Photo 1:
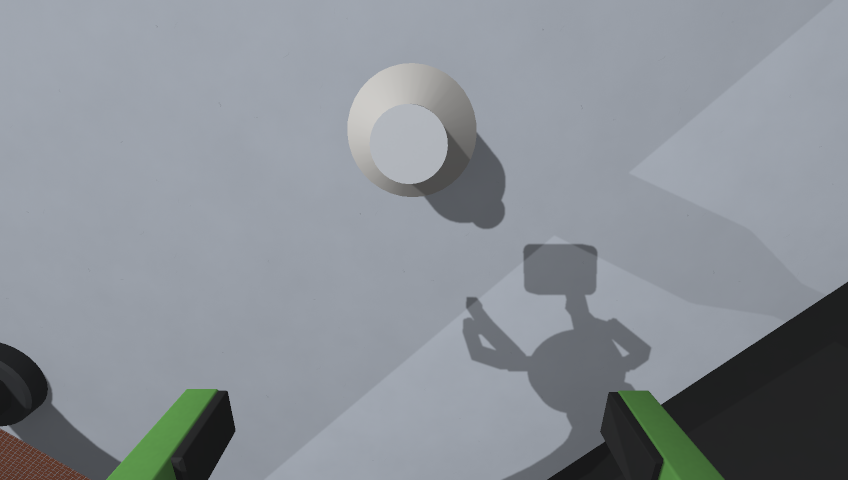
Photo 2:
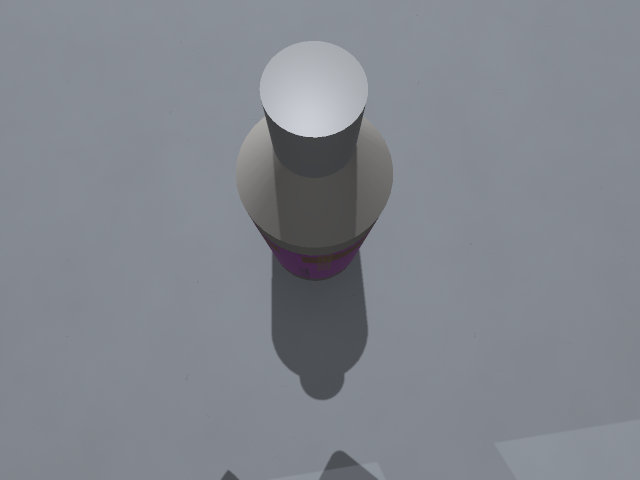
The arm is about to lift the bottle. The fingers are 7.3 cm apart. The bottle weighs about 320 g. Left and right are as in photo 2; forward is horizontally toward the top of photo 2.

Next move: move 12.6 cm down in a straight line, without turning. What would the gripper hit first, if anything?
Nothing
